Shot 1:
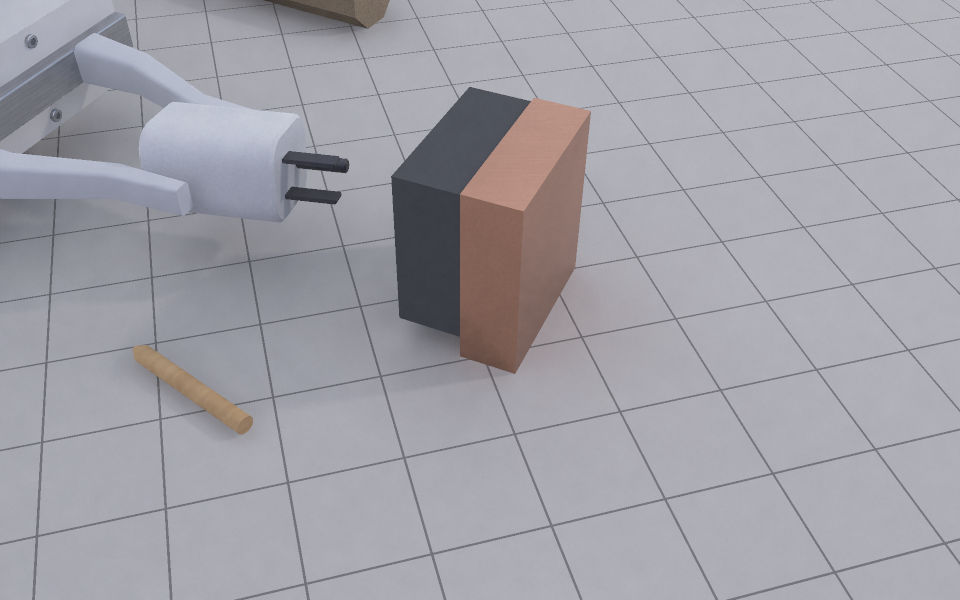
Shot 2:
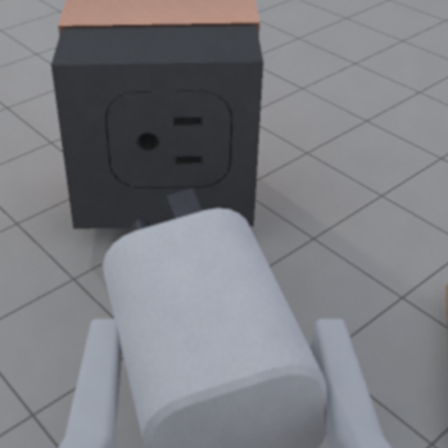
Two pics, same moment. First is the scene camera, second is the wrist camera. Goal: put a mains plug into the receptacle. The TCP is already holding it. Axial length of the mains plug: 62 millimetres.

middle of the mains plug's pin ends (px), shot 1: (342, 173)
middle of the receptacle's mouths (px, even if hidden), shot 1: (430, 197)
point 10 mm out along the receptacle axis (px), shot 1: (402, 190)
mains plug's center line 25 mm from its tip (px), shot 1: (268, 165)
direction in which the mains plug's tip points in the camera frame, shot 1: [0.99, 0.12, -0.12]
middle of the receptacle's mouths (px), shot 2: (169, 142)
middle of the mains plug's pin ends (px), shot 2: (163, 219)
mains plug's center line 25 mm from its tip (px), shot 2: (189, 292)
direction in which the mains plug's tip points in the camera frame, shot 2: [-0.24, -0.59, 0.77]
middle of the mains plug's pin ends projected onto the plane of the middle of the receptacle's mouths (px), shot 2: (165, 144)
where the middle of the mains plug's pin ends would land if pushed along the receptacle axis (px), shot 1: (432, 198)
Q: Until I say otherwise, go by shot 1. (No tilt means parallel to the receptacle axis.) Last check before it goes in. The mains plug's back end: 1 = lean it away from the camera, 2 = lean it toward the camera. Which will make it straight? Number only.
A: 1
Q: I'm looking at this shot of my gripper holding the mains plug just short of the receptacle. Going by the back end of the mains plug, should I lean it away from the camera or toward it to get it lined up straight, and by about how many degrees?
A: Away from the camera, 10°
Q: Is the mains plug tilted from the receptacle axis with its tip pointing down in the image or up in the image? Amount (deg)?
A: 9° up
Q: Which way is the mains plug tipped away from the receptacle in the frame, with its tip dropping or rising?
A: rising
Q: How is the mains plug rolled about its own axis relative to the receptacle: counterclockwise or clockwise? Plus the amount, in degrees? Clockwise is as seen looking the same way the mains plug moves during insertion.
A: 9° counterclockwise
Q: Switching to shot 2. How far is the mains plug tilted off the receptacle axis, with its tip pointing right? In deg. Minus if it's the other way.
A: -14
